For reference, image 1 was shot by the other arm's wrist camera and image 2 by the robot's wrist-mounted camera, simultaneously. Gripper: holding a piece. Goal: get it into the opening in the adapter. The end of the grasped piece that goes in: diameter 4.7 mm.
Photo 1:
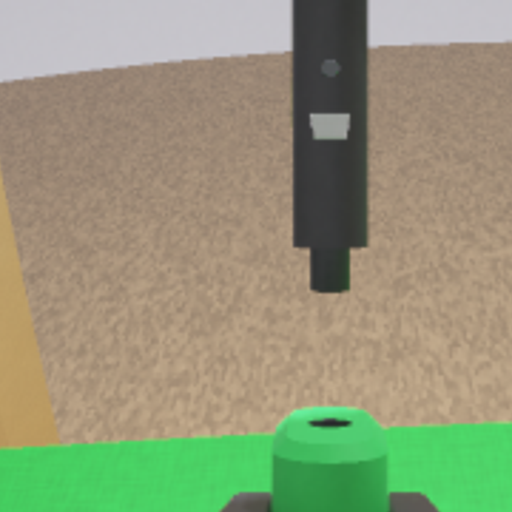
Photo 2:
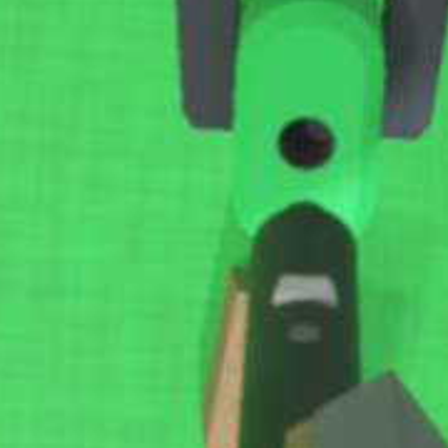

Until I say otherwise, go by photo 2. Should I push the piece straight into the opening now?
Yes. It's lined up and straight, so guide it straight in.
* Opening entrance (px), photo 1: [330, 423]
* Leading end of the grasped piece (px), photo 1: [330, 291]
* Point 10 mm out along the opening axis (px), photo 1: [330, 340]
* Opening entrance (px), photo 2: [306, 143]
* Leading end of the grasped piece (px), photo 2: [304, 223]
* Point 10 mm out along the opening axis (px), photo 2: [305, 192]
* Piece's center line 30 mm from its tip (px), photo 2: [300, 420]
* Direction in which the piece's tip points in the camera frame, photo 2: [0.00, -0.32, 0.95]
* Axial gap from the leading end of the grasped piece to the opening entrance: 15.9 mm
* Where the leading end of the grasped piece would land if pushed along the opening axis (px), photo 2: [306, 143]
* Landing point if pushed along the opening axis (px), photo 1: [330, 423]
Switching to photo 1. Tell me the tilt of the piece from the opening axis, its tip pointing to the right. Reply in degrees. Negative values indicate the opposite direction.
0
